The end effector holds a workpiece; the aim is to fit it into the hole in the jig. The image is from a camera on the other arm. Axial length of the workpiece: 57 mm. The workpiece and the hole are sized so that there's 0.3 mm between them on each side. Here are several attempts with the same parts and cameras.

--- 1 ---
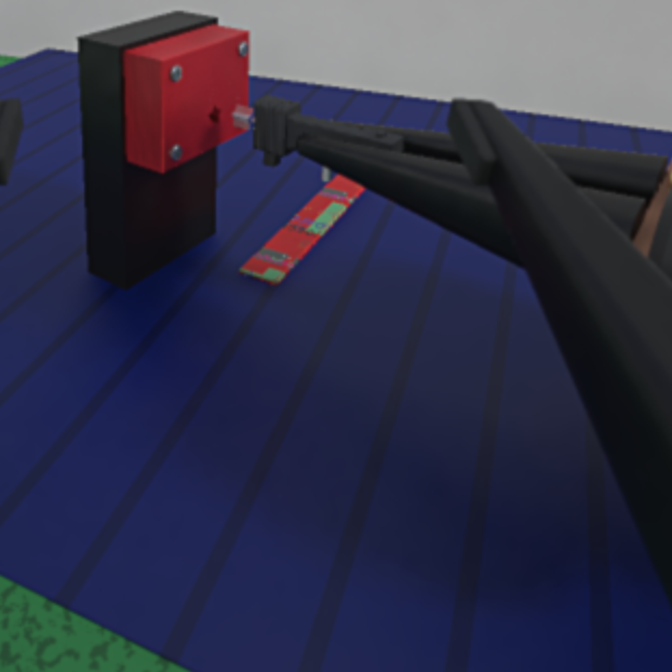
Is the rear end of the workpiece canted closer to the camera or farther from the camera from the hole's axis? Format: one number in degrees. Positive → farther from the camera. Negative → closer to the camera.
1
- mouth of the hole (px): (214,115)

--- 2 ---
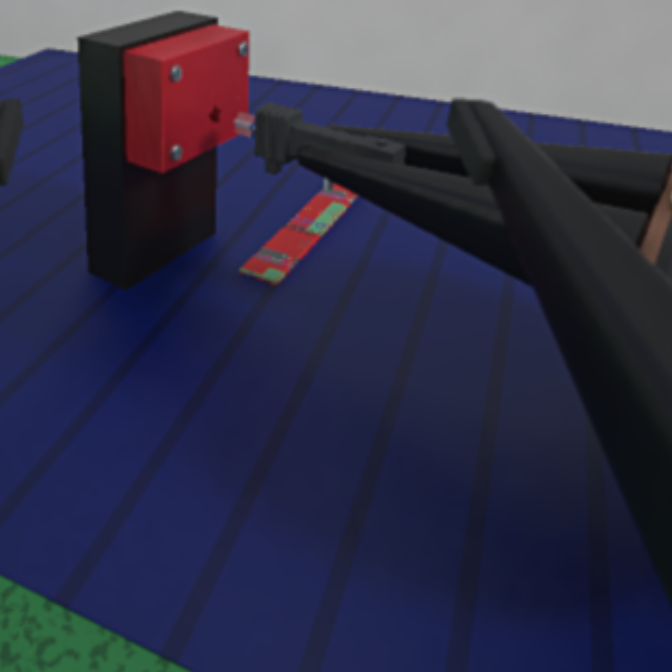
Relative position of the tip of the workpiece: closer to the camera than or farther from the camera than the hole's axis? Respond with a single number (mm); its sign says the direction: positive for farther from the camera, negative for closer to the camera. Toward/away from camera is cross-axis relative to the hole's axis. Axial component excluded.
0.0
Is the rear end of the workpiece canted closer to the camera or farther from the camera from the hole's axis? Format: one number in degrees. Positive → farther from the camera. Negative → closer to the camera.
0
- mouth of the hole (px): (214,115)

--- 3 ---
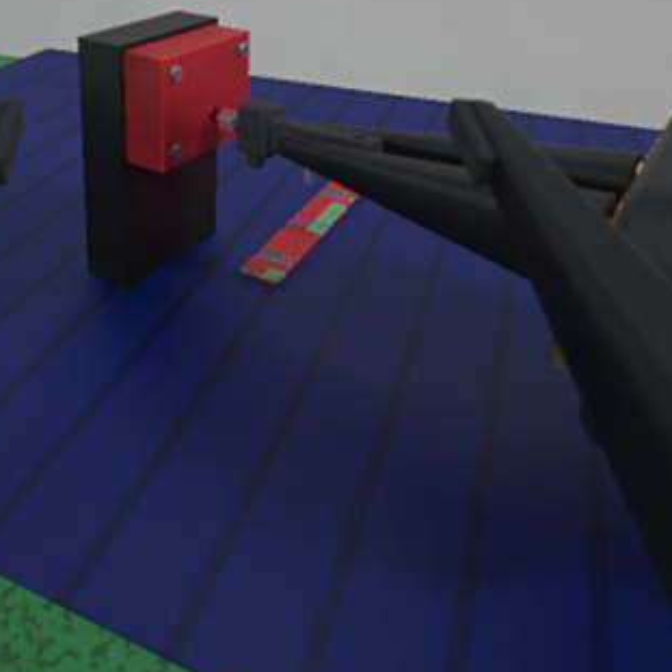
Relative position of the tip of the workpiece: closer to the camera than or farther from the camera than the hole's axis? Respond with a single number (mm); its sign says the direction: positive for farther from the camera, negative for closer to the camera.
0.0
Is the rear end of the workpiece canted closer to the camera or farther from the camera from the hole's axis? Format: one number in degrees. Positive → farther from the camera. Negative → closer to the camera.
0
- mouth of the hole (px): (214,115)

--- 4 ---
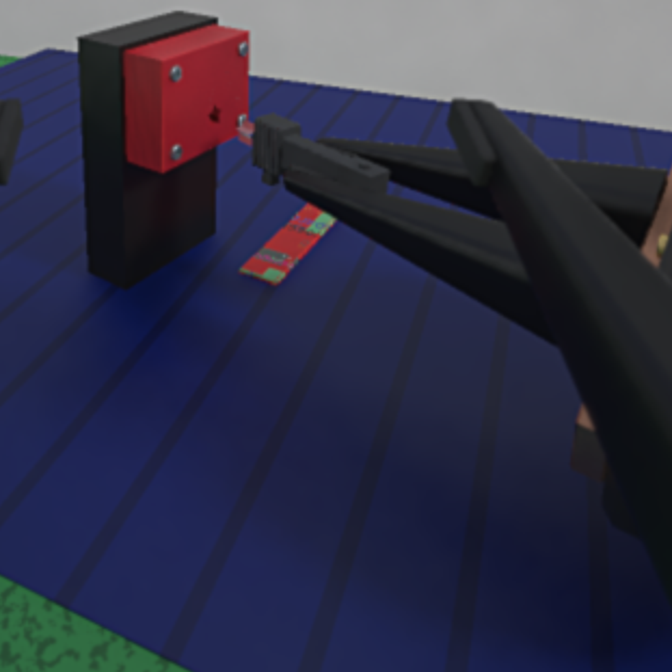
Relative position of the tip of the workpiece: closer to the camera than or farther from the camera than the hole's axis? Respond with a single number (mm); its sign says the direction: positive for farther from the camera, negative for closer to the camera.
3.5
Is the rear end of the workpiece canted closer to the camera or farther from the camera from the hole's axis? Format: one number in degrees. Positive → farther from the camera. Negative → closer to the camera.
-11
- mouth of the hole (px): (214,115)

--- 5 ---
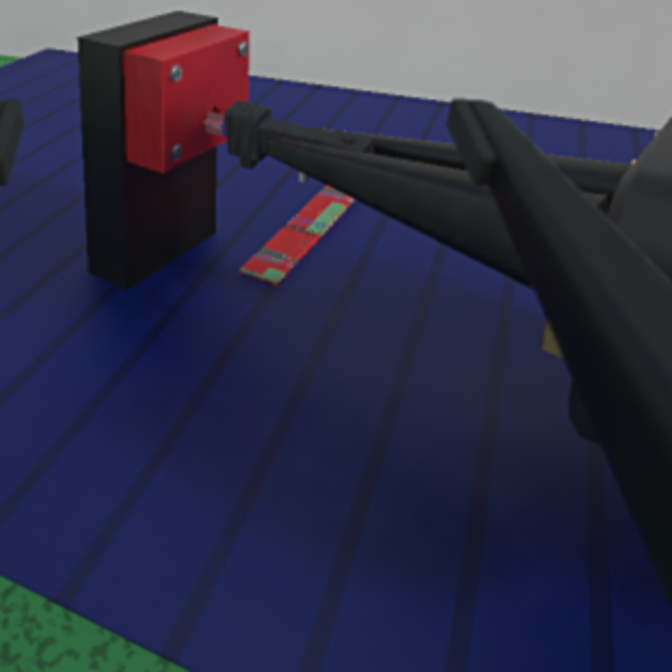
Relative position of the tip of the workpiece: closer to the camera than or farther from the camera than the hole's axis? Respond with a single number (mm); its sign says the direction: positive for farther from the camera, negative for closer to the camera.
-4.7
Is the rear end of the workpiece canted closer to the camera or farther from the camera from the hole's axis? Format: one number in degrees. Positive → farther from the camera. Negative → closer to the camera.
3
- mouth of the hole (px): (214,115)

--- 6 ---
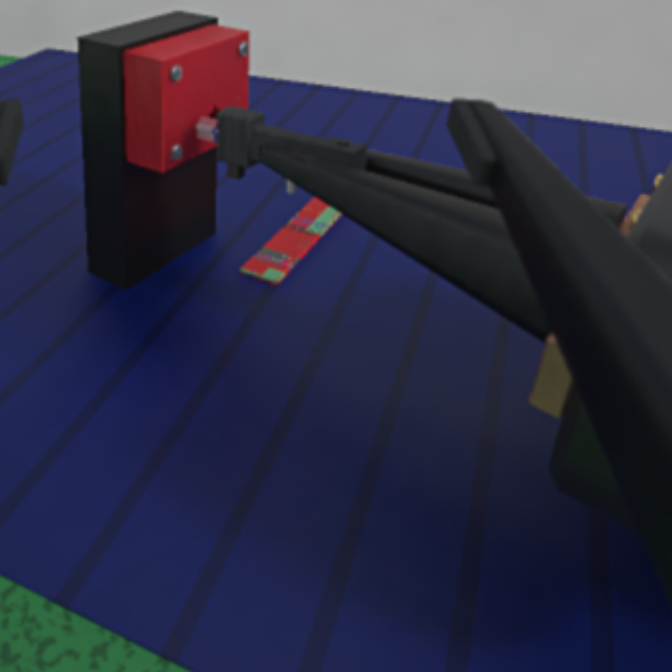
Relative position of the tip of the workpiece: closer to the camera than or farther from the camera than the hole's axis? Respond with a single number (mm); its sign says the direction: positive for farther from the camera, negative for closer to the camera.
-9.8
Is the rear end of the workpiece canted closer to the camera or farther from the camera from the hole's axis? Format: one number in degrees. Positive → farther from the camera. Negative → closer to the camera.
1
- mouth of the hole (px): (214,115)

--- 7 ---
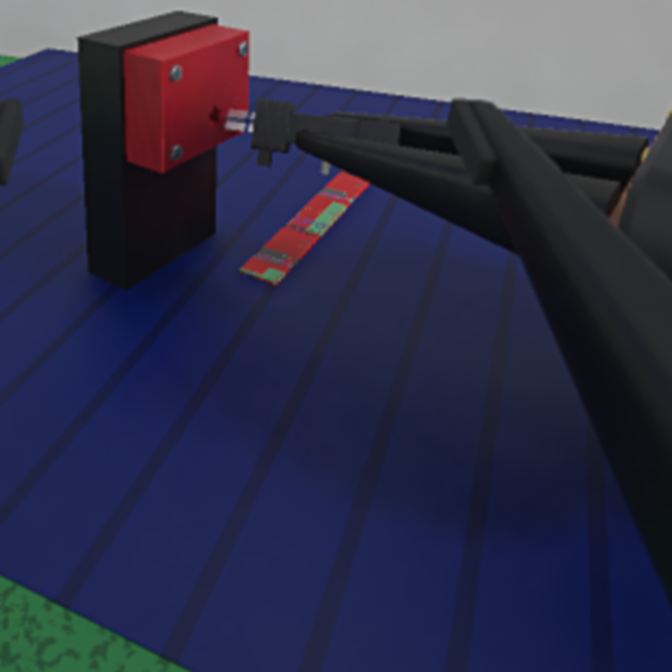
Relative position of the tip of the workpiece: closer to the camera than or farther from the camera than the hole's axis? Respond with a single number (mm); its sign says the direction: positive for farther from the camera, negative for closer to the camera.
3.3
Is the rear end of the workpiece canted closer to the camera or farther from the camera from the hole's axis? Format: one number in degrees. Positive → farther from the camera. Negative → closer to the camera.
18
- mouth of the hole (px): (214,115)

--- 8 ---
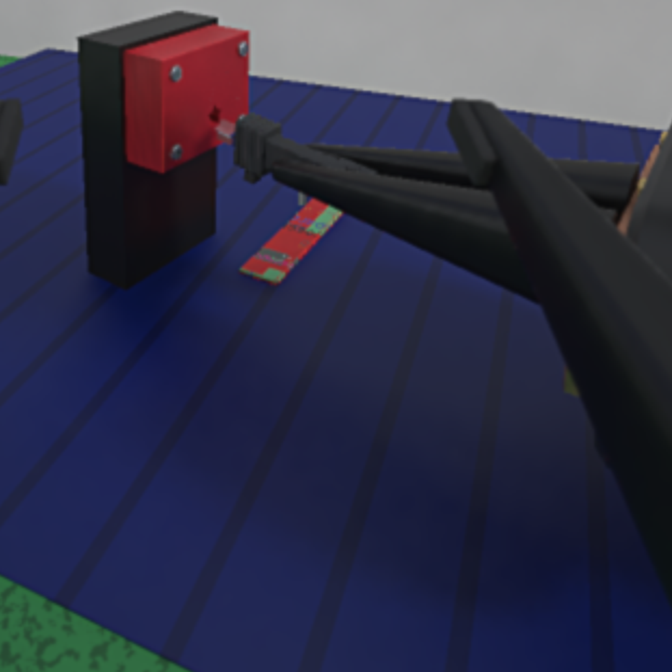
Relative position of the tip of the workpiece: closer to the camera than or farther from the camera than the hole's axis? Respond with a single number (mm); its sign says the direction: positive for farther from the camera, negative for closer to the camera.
-1.0
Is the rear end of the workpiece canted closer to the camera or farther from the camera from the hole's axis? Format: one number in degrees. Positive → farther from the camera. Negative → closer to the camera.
-2
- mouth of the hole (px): (214,115)
